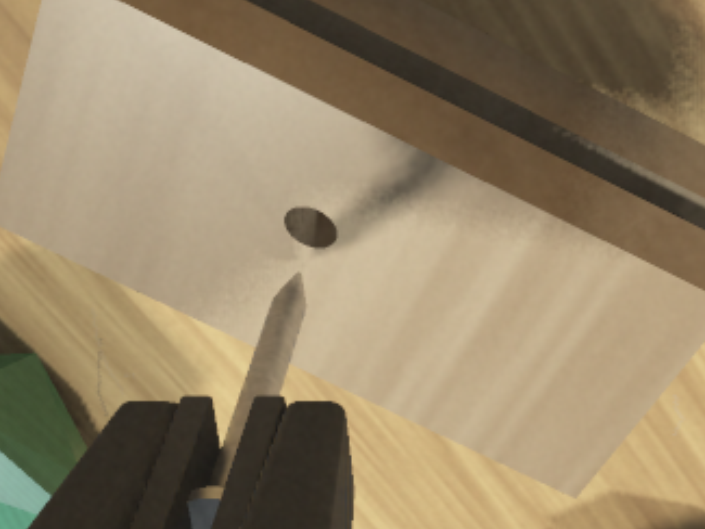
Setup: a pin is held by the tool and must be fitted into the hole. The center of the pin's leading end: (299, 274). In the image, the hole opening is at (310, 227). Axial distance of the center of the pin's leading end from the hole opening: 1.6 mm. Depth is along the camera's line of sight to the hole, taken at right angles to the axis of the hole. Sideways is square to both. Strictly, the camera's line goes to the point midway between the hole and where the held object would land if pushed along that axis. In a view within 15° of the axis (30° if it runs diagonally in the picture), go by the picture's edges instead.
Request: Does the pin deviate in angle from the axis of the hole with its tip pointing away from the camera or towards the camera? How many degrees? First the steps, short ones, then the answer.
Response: Tip at (299, 274)
10 mm back along its center line: (273, 352)
If it were straight, that would be at (249, 366)
The difference has a component of 19.4 px towards the camera
At about 8.01 px/mm, that's 19.4 / 8.01 = 2.4 mm
Its back end leans asin(2.4 / 10) = 14° that way, so its tip points away from the camera
=> Away, 14°
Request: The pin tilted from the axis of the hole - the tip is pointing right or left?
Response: Left
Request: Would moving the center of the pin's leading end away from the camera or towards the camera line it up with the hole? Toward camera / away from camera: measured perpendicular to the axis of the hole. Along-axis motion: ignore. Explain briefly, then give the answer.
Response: Tip at (299, 274), hole at (310, 227)
Gap along the axis ≈ 1.6 mm
Pushed straight in, it lands at (306, 260)
Its miss has a component of 30.9 px away from the camera
Scale that way ≈ 8.1 px/mm
Offset = 30.9 / 8.1 = 3.8 mm
=> Towards
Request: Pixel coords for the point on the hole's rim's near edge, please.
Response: (319, 211)
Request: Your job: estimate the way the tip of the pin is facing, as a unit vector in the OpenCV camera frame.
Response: [0.00, -0.47, 0.88]
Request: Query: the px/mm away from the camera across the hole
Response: 8.3
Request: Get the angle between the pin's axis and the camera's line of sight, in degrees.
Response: 38°
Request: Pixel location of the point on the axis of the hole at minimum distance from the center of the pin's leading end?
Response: (303, 241)
